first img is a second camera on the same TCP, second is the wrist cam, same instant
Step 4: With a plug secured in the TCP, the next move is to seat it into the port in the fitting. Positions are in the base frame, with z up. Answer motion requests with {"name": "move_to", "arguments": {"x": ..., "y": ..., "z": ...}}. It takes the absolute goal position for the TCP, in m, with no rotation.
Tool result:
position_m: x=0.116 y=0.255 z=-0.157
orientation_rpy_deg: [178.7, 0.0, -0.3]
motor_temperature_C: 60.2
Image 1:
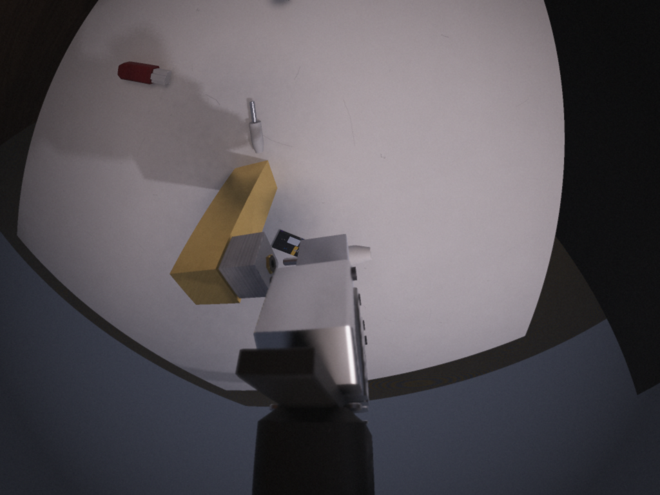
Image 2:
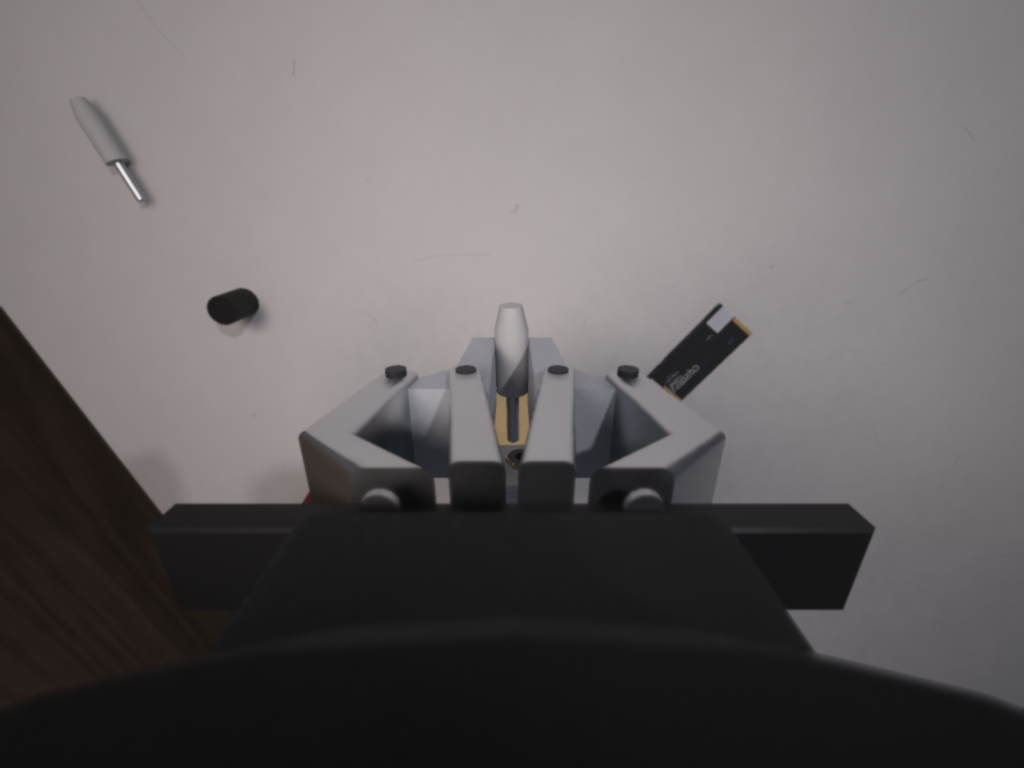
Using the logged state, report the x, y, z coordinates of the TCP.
x=0.116 y=0.255 z=-0.157
